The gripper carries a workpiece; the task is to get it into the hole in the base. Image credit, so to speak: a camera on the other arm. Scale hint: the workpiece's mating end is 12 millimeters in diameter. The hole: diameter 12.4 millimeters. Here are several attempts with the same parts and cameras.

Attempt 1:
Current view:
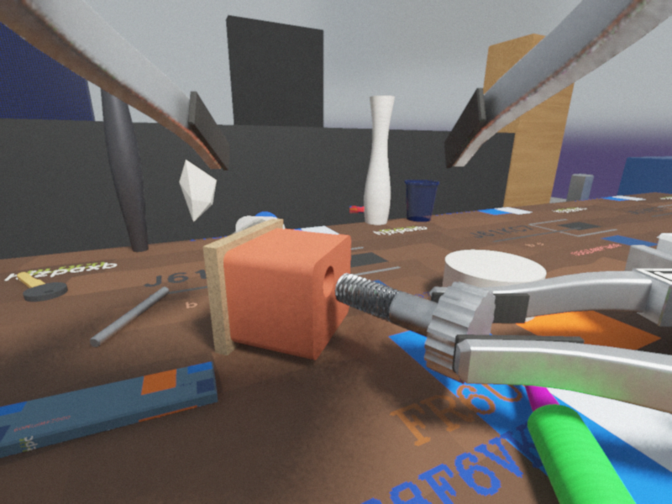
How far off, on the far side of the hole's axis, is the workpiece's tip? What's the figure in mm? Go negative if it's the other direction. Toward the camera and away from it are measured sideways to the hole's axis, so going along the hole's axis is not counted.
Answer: 0.4
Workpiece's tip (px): (343, 287)
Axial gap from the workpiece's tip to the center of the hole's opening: 6.1 mm

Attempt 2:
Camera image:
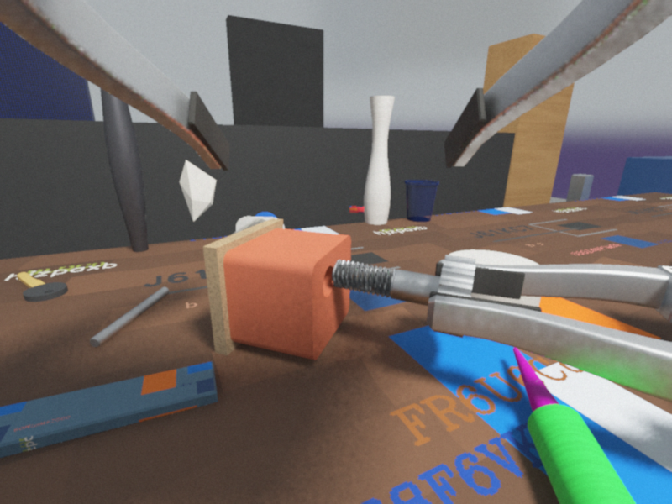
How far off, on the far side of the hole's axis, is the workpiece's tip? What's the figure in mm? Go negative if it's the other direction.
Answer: 7.2
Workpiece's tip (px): (336, 273)
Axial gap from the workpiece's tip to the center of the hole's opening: 0.5 mm
